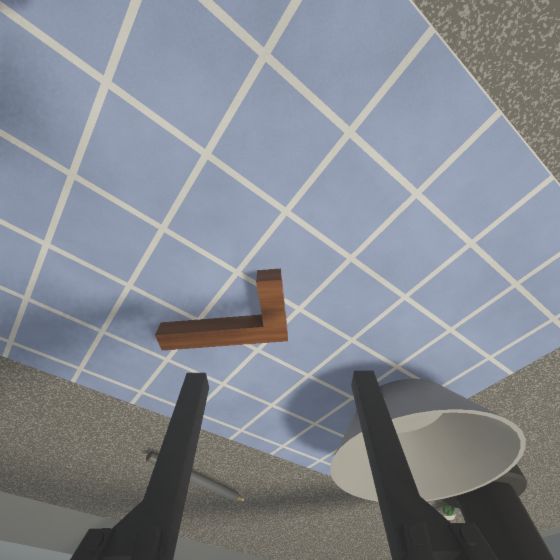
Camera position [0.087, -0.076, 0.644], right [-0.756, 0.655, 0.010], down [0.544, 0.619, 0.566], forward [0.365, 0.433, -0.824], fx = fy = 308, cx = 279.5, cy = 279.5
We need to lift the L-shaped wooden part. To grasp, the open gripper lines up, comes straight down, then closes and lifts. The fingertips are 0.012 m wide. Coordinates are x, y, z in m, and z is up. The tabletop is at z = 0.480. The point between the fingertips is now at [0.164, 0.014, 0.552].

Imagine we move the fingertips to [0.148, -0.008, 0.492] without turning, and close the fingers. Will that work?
No

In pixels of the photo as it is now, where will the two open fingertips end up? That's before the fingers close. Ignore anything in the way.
[215, 262] and [332, 261]

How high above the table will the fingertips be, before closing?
0.012 m

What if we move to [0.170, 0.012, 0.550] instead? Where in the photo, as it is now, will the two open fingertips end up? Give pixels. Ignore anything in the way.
[197, 380] and [338, 378]

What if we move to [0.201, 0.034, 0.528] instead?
[198, 388] and [310, 387]

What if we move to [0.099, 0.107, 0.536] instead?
[417, 387] and [536, 385]
